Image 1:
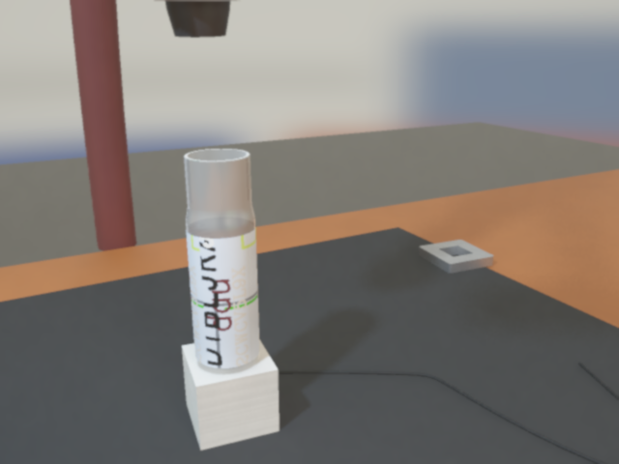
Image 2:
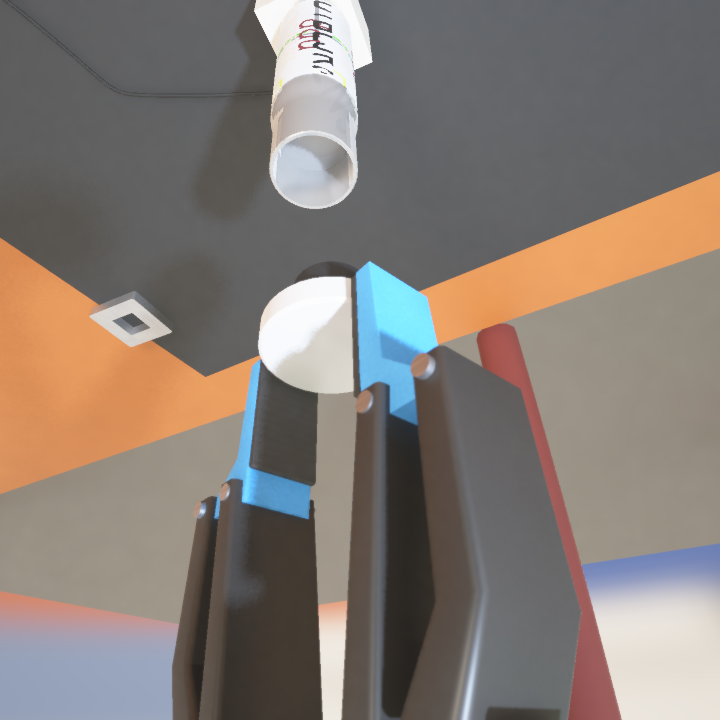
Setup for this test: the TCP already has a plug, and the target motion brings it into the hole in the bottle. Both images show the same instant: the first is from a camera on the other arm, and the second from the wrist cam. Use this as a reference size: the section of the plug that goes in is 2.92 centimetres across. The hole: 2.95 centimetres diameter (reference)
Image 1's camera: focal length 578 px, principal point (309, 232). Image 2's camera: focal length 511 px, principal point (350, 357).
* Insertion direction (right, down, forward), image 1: [0.00, 0.95, 0.32]
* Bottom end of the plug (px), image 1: (200, 35)
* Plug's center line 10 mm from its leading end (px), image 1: (198, 13)
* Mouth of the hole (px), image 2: (313, 173)
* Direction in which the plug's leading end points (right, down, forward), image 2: [-0.03, -0.77, 0.64]
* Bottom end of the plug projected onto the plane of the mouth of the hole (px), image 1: (207, 152)
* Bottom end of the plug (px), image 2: (331, 291)
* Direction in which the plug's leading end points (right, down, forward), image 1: [0.00, 0.93, 0.38]
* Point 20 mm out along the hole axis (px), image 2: (313, 207)
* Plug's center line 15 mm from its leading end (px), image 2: (332, 327)
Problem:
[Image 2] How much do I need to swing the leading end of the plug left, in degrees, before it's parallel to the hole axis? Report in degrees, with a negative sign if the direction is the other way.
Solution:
0
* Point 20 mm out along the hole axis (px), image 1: (215, 113)
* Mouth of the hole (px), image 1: (217, 154)
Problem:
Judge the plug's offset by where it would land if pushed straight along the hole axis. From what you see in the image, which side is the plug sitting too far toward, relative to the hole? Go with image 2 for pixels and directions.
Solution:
The right
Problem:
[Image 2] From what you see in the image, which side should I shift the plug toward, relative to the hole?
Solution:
The left
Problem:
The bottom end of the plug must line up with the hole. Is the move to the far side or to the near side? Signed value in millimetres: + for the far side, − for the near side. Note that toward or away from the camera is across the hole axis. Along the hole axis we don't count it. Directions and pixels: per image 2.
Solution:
-4.0
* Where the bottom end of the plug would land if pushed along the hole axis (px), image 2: (329, 182)
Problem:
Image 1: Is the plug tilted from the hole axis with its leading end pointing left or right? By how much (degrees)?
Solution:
Right, 1 deg
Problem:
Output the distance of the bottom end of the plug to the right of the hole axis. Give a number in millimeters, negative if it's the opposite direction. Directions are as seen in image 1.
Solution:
-4.8
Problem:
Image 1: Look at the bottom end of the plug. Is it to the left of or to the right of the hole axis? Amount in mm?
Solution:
Left, 4.8 mm
